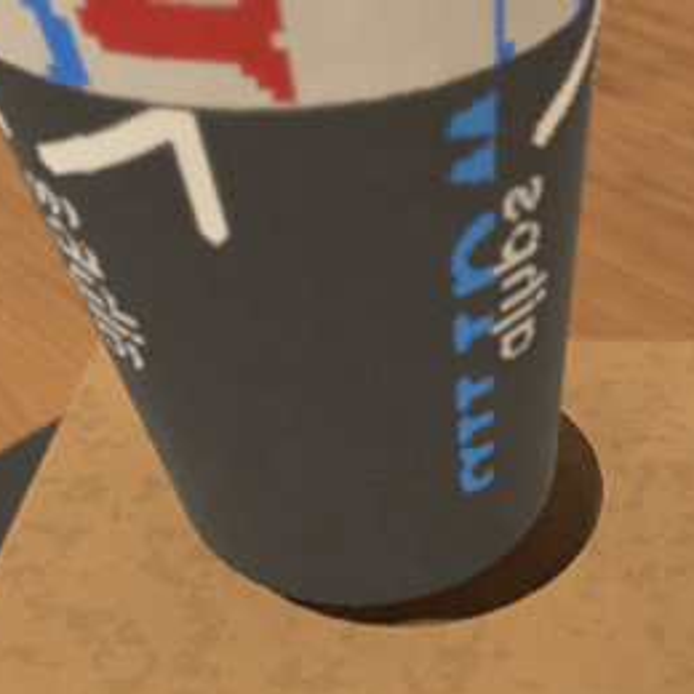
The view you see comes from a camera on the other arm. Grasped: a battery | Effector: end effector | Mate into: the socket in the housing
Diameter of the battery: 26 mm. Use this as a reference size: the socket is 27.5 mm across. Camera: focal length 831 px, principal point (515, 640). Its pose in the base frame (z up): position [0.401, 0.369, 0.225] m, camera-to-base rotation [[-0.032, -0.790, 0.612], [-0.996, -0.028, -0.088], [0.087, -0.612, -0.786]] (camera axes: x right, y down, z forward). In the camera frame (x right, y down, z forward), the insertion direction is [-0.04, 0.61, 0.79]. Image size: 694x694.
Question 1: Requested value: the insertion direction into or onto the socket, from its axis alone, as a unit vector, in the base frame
[0.01, -0.05, -1.00]
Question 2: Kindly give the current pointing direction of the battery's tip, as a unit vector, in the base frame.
[0.12, -0.06, -0.99]
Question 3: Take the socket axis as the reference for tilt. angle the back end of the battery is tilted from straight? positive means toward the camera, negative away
+6°
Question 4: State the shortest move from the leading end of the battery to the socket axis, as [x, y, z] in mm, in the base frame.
[-0.4, -2.8, 0.1]
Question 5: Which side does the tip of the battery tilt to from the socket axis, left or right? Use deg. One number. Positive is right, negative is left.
2
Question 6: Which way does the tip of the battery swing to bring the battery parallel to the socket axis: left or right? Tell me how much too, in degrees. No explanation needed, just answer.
2° left
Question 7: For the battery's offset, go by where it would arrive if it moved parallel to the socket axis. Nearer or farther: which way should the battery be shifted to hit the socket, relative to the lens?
Nearer
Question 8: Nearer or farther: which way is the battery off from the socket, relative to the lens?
Farther
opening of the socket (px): (412, 477)
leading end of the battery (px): (370, 453)
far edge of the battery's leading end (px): (359, 331)
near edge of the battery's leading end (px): (384, 606)
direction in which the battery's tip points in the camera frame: [-0.03, 0.51, 0.86]
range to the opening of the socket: 6.1 cm
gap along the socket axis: 1.7 mm
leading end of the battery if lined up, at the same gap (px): (410, 458)
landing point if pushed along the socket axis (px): (373, 472)
